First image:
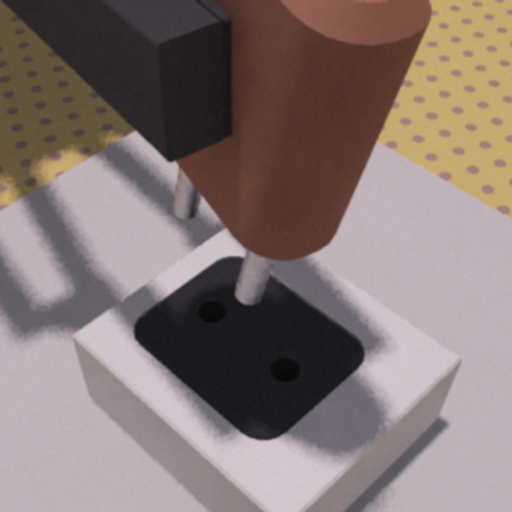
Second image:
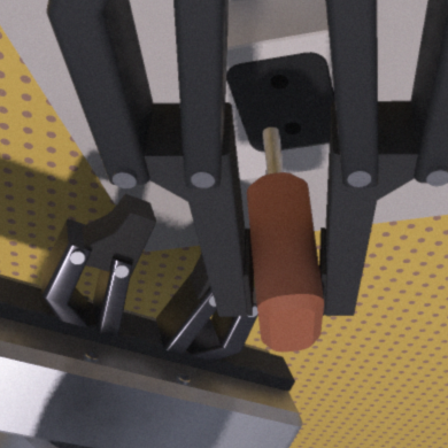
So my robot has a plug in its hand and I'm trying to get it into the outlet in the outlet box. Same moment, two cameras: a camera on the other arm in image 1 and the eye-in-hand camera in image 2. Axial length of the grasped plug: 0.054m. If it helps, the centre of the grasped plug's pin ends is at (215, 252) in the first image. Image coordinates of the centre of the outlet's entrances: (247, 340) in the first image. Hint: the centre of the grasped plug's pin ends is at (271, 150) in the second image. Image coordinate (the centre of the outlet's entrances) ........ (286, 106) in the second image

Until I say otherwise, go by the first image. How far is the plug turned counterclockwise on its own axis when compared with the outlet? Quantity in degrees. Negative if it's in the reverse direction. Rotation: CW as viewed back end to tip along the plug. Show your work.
Across its tip, its midline runs from (205, 256) to (226, 247)
Matched to the outlet, that would run from (206, 258) to (225, 246)
So it's rolled about 11° clockwise
Answer: -11

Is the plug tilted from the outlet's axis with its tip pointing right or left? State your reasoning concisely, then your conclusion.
Tip at (215, 252)
30 mm back along its center line: (252, 101)
If it were straight, that would be at (210, 87)
The difference has a component of 41.4 px right
At about 7.82 px/mm, that's 41.4 / 7.82 = 5.3 mm
Its back end leans asin(5.3 / 30) = 10° that way, so its tip points left
Answer: Left

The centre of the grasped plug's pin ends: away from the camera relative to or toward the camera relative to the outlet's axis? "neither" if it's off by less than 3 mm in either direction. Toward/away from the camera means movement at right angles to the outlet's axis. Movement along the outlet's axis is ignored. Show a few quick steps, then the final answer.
The first image: tip at (215, 252), outlet at (247, 340)
The second image: tip at (271, 150), outlet at (286, 106)
Let g be the gap along the axis, d the offset away from the first image's camera, and s the offset to the right in the first image
s ≈ -5.4 mm
In the first image it looks 14.1 mm out along the axis: 0.61 g + 0.79 d + 0.03 s = 14.1
In the second image it looks 12.3 mm out along the axis: 0.68 g - 0.62 d + 0.39 s = 12.3
Solving: g = 22.1 mm, d = 1.0 mm
Answer: neither

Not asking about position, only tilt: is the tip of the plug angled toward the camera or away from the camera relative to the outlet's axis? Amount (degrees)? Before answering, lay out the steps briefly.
If it were straight, the plug would be seen about 44° from end-on
It's seen about 40° from end-on
Its back end leans 44 - 40 = 4° toward the camera, so its tip points away from the camera
Answer: Away, 4°

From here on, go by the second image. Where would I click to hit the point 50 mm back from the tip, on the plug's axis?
(290, 316)

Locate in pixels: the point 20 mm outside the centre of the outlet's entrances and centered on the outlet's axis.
(285, 155)

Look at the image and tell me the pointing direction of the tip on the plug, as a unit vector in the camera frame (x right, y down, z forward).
[-0.10, -0.90, 0.41]

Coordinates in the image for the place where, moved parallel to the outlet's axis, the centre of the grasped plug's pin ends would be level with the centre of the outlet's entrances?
(272, 96)

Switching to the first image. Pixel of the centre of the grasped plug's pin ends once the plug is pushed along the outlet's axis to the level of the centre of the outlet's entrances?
(218, 335)

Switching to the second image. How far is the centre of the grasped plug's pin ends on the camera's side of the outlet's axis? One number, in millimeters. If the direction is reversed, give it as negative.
+3.7
